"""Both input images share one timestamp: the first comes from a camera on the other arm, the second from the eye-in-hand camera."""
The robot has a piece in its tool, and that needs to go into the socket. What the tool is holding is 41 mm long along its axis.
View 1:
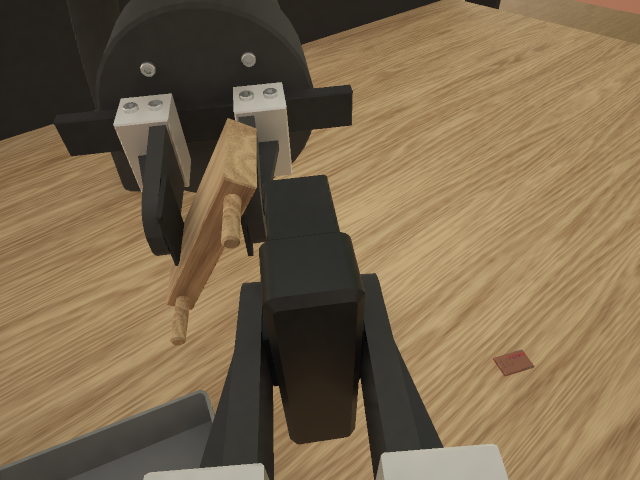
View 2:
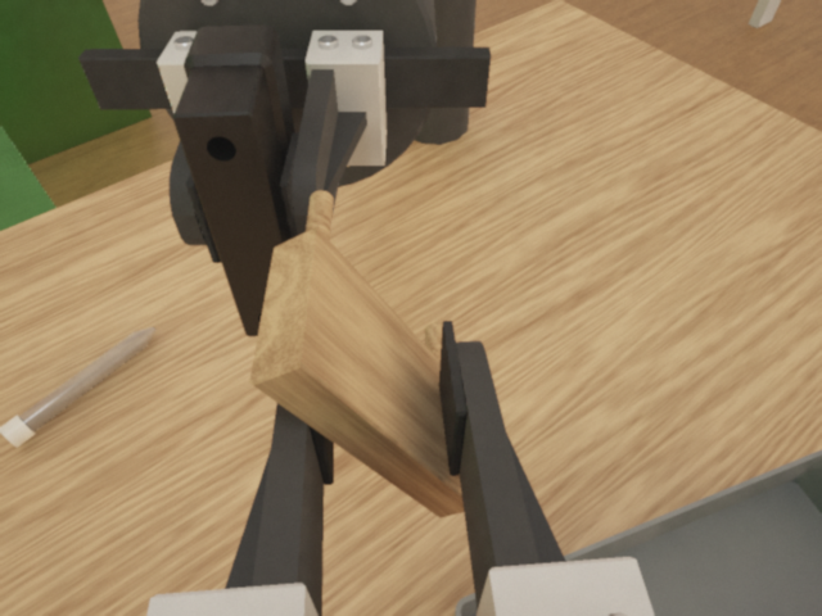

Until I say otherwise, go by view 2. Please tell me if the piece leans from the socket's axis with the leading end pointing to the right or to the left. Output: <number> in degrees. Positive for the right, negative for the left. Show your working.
Leading end at (384, 270)
30 mm back along its center line: (384, 397)
If it were straight, that would be at (391, 396)
The difference has a component of 6.3 px to the left
At about 5.95 px/mm, that's 6.3 / 5.95 = 1.1 mm
Its rear end leans asin(1.1 / 30) = 2° that way, so its leading end points to the right
Final answer: 2
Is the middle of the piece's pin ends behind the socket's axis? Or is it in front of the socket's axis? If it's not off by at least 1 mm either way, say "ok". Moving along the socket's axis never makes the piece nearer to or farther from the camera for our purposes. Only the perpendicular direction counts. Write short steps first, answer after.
View 2: leading end at (384, 270), socket at (248, 245)
View 1: leading end at (201, 299), socket at (302, 267)
Let g be the gap along the axis, d the offset away from view 2's camera, and s the offset to the right in view 2
s ≈ 26.4 mm
In view 2 it looks -0.3 mm out along the axis: 0.68 g + 0.72 d - 0.12 s = -0.3
In view 1 it looks -4.0 mm out along the axis: 0.77 g - 0.63 d - 0.08 s = -4.0
Solving: g = 0.5 mm, d = 3.6 mm
Final answer: Behind
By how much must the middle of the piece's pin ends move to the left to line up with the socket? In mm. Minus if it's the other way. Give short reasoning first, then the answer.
Leading end at (384, 270), socket at (248, 245)
Gap along the axis ≈ 0.4 mm
Pushed straight in, it lands at (384, 268)
Its miss has a component of 136.7 px to the right
Scale that way ≈ 5.17 px/mm
Offset = 136.7 / 5.17 = 26.4 mm
Final answer: 26.4
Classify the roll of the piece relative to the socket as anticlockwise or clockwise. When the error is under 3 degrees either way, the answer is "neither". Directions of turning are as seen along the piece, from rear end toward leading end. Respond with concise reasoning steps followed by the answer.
Across its leading end, its midline runs from (376, 273) to (392, 266)
Matched to the socket, that would run from (374, 270) to (394, 270)
So it's rolled about 29° anticlockwise
Final answer: Anticlockwise
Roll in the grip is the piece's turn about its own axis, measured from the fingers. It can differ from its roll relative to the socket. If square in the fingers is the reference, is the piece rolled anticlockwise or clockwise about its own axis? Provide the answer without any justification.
Anticlockwise
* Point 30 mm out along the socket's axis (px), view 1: (290, 185)
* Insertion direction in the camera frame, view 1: [0.13, 0.72, -0.68]
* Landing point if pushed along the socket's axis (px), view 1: (200, 300)
